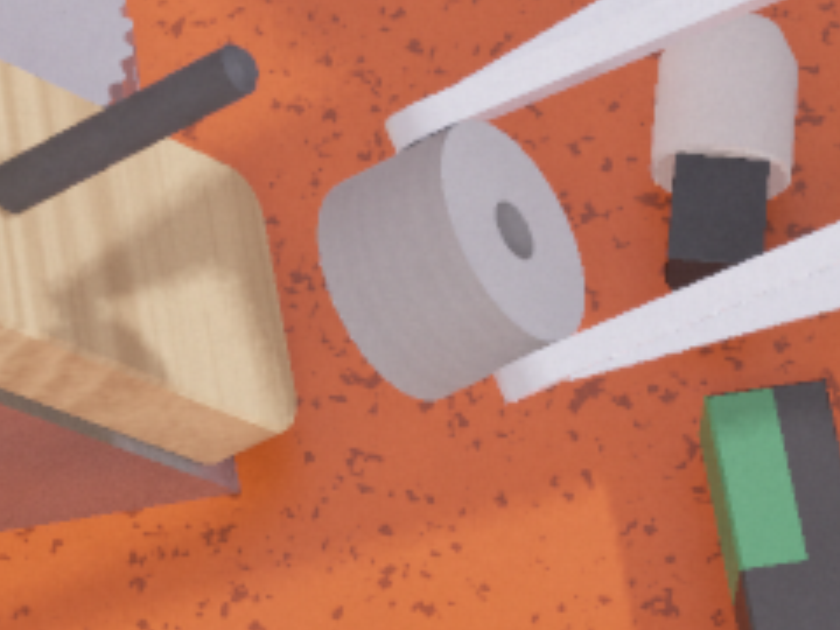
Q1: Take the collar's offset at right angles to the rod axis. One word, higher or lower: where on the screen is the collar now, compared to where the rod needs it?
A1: lower

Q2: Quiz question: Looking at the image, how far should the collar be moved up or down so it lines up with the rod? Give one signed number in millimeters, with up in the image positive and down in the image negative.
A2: +33.8 mm
